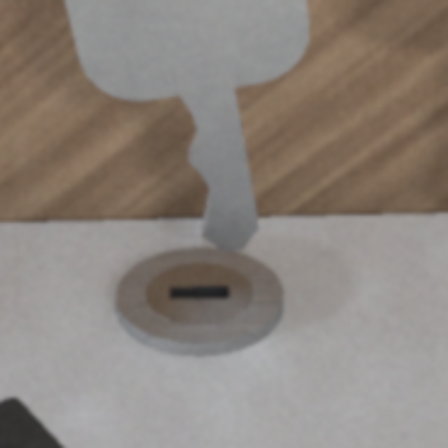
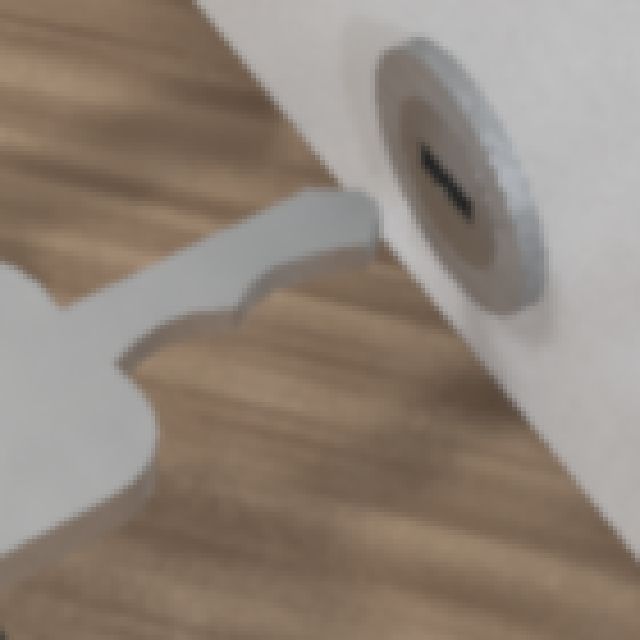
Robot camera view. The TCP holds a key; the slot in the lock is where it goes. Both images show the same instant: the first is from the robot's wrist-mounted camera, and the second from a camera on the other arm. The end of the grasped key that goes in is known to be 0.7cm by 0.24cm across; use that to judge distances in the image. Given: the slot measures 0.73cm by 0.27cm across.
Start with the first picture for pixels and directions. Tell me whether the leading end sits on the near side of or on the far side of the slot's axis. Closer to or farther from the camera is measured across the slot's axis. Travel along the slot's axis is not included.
Far side
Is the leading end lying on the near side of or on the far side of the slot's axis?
Far side
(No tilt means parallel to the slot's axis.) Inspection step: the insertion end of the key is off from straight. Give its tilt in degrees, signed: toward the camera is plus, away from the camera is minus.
-7°
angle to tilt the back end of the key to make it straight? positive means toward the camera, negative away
-7°
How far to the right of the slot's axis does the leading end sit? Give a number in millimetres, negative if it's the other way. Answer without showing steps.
4
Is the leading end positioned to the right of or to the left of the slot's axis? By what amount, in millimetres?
4 mm right
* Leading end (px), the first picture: (233,245)
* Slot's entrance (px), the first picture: (199,292)
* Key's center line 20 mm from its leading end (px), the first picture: (208,112)
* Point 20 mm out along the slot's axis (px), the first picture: (195,149)
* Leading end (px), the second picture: (372,211)
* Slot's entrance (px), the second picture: (446,182)
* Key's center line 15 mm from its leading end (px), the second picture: (198,298)
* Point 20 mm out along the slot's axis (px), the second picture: (190,299)
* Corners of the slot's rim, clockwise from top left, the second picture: (419,137), (473,202), (474,228), (421,164)
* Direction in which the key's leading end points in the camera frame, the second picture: [0.78, -0.37, 0.50]
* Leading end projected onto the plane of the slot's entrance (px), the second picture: (419,190)
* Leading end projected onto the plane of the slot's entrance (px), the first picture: (233,270)
